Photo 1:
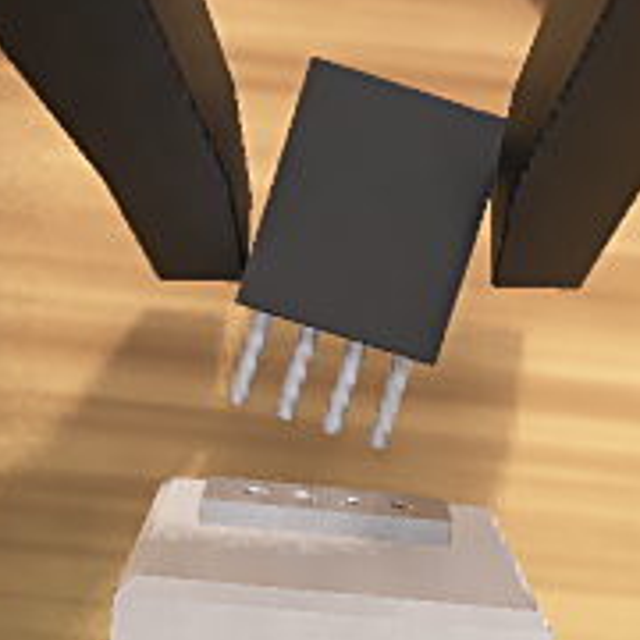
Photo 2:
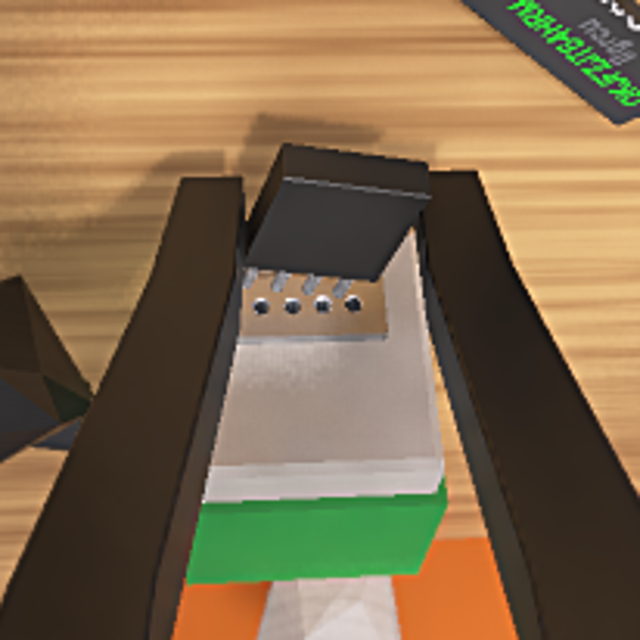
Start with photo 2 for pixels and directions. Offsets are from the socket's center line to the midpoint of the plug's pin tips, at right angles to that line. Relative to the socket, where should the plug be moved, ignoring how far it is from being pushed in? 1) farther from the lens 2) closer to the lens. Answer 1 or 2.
1
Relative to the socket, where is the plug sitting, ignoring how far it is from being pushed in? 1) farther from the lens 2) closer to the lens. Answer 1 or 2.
2
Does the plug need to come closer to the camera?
No.
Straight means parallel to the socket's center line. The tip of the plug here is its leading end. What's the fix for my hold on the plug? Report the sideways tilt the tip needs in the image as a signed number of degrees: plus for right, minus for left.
12°
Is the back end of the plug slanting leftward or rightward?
It slants rightward.
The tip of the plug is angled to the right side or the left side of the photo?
It is angled to the left side.
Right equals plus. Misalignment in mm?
-2.8 mm
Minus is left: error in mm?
-2.8 mm
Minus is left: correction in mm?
2.8 mm
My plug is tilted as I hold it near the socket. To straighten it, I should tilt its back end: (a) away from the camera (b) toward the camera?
b
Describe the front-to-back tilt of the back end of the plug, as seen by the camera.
Leaning away from the camera
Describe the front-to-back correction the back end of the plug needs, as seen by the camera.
Leaning toward the camera
